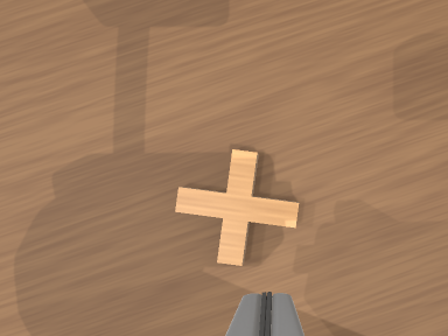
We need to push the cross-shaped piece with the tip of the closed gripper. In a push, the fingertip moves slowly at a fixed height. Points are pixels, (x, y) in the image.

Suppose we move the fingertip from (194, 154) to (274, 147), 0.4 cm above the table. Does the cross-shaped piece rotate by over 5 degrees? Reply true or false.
true
